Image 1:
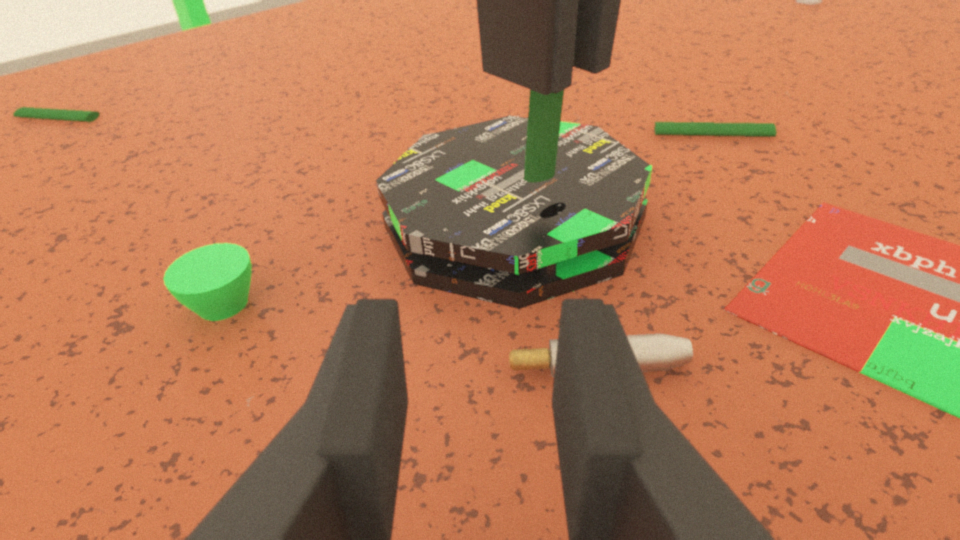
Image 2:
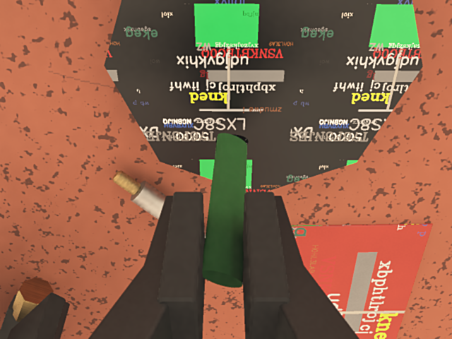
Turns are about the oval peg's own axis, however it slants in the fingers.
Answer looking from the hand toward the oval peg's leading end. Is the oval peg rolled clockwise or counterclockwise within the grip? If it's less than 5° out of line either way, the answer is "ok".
clockwise
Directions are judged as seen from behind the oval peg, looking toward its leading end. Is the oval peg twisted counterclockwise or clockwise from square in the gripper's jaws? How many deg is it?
clockwise, 27°
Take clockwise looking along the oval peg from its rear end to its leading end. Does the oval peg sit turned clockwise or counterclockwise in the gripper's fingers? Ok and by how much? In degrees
clockwise, 27°
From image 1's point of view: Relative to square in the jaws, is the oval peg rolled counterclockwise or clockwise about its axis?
clockwise
